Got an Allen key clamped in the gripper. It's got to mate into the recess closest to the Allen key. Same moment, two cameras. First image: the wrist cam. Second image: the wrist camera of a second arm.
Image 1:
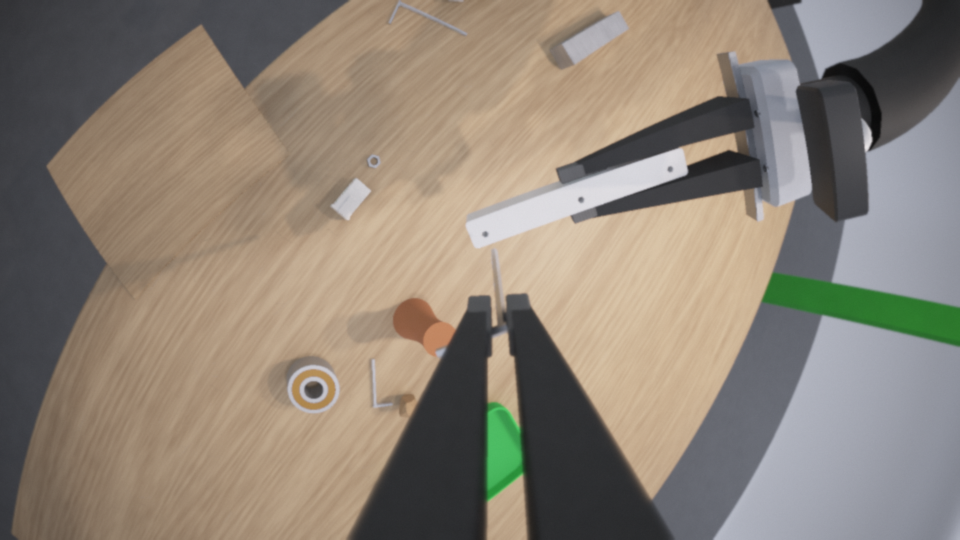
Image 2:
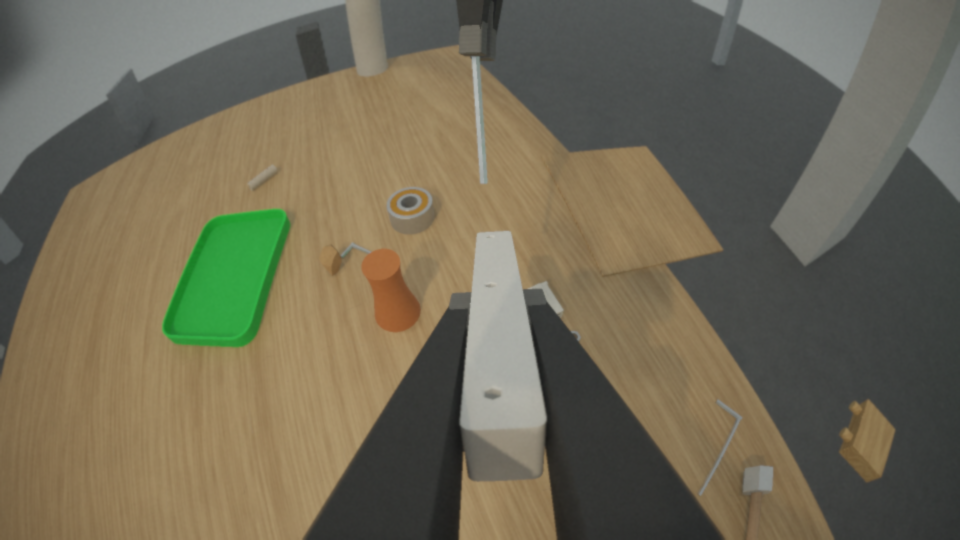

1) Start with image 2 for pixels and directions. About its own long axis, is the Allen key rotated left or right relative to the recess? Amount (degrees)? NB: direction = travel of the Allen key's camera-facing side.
Can't tell exactly from this view: somewhere between 21 degrees left and 15 degrees right. A closer look or another angle would help.
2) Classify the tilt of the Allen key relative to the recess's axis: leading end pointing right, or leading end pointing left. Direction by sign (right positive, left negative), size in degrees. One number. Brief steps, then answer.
Leading end at (483, 183)
50 mm back along its center line: (476, 70)
If it were straight, that would be at (476, 70)
The difference has a component of 0.0 px right
At about 2.37 px/mm, that's 0.0 / 2.37 = 0.0 mm
Its back end leans asin(0.0 / 50) = 0° that way
So: 0
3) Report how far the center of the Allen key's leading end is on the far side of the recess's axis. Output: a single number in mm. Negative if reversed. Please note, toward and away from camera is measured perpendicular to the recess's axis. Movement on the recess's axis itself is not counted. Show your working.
Image 2: leading end at (483, 183), recess at (490, 236)
Image 1: leading end at (494, 251), recess at (484, 234)
Let g be the gap along the axis, d the offset away from image 2's camera, and s the offset to the right in image 2
s ≈ -1.3 mm
In image 2 it looks 23.5 mm out along the axis: 0.96 g + 0.29 d = 23.5
In image 1 it looks 3.9 mm across the axis (right is positive): -0.95 d - 0.32 s = 3.9
Solving: g = 25.6 mm, d = -3.7 mm
So: -3.7
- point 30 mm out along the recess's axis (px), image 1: (486, 255)
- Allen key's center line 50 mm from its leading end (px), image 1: (499, 300)
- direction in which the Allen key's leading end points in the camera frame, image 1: [-0.01, -0.41, 0.91]
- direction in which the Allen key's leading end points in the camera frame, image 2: [0.06, 0.93, 0.36]
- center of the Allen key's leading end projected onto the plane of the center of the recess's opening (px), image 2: (487, 239)
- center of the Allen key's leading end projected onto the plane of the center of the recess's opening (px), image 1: (492, 234)
